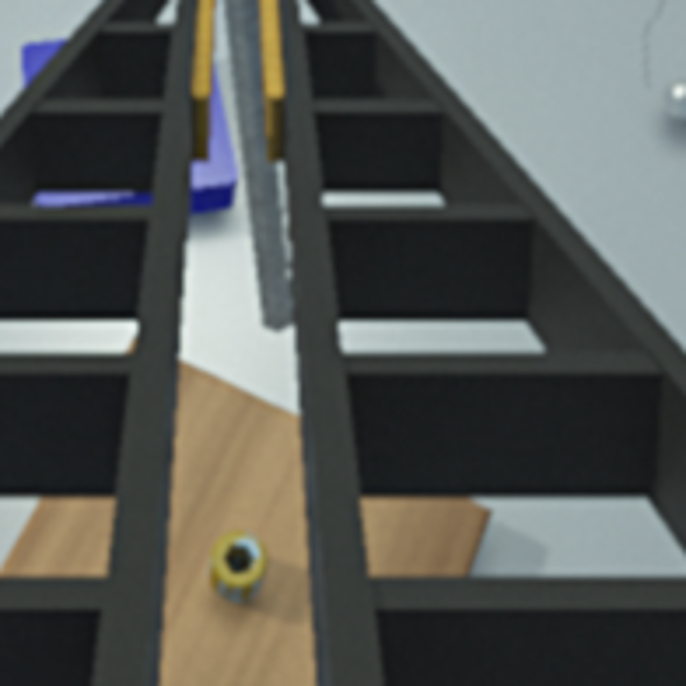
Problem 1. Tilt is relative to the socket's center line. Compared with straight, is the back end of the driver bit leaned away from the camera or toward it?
Away from the camera

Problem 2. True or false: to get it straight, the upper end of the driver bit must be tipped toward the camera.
True

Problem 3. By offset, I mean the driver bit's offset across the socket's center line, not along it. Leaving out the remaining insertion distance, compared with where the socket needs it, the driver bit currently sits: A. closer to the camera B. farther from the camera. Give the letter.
B

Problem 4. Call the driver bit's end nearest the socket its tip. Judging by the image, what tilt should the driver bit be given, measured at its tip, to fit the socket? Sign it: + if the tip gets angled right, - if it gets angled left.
-10.8°

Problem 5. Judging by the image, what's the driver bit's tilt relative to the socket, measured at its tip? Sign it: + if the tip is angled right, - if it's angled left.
10.8°

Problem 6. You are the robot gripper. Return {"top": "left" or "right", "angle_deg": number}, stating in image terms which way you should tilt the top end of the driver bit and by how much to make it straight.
{"top": "right", "angle_deg": 10.8}
